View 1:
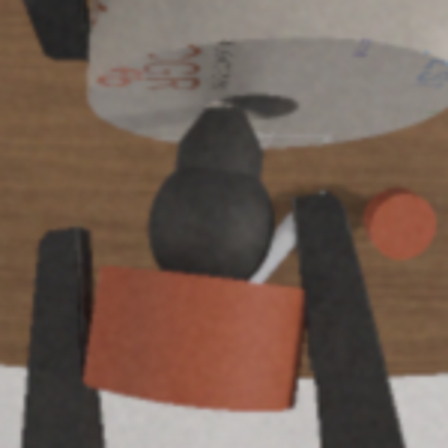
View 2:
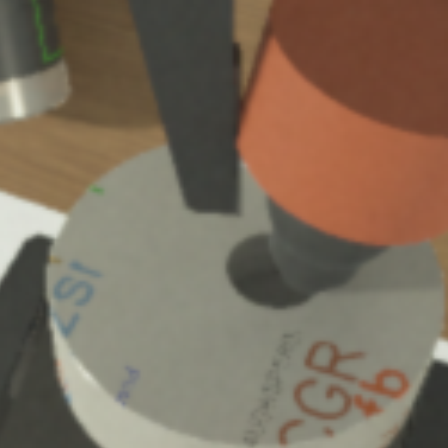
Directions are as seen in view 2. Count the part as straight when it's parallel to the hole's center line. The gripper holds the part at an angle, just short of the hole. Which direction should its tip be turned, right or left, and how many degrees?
Right, 8 degrees

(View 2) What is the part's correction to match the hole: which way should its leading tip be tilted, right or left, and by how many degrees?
Right, 8 degrees

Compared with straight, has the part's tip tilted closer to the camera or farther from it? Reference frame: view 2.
Closer to the camera.

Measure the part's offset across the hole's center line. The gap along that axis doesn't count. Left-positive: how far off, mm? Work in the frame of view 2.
-4.0 mm

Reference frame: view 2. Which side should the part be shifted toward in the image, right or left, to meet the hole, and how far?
Left, 4.0 mm

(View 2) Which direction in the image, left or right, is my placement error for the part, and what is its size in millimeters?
Right, 4.0 mm
